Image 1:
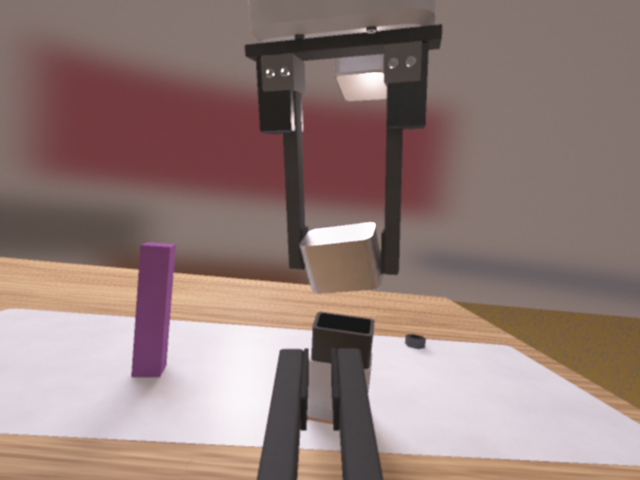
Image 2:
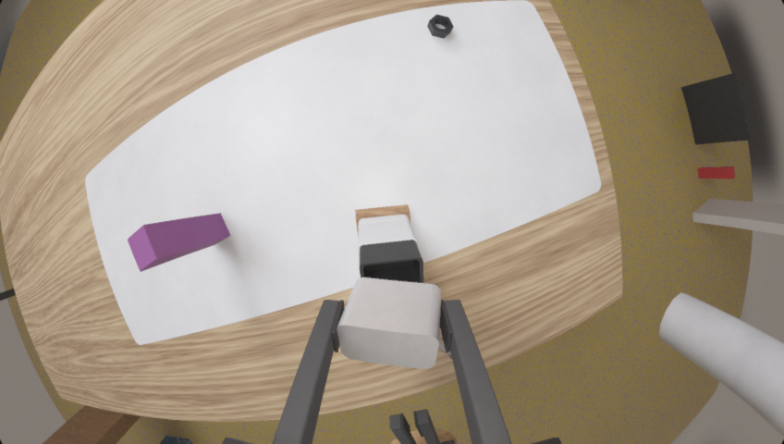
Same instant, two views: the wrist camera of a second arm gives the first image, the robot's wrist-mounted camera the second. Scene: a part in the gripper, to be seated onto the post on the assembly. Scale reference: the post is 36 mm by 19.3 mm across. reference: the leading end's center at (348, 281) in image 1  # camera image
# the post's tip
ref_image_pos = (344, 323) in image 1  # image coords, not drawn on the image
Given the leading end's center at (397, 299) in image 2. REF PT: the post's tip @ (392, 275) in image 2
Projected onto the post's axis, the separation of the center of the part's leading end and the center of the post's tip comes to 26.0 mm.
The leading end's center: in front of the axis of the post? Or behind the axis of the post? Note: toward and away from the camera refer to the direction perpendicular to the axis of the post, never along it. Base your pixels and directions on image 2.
In front
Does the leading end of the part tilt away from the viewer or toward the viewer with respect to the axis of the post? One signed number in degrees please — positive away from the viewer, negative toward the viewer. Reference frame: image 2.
-3
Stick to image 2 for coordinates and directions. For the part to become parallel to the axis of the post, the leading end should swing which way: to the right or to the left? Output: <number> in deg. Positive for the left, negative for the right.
15
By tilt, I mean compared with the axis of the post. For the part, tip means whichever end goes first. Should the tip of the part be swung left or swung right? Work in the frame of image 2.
It should be swung left.
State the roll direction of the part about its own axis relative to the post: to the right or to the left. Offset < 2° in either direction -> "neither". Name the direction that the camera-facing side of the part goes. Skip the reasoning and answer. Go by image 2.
Right
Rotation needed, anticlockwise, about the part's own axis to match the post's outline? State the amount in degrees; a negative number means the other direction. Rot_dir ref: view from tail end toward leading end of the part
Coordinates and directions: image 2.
4
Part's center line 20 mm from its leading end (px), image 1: (341, 250)
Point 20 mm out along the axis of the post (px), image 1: (346, 293)
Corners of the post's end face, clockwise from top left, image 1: (317, 310), (375, 318), (373, 336), (311, 327)
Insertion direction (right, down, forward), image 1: [-0.05, 0.94, 0.33]
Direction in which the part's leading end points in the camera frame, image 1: [0.22, 0.91, 0.35]
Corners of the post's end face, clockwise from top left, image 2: (358, 264), (423, 257), (423, 285), (362, 292)
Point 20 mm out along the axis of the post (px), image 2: (396, 296)
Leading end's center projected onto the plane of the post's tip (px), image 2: (392, 270)
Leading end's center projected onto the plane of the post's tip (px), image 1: (345, 320)
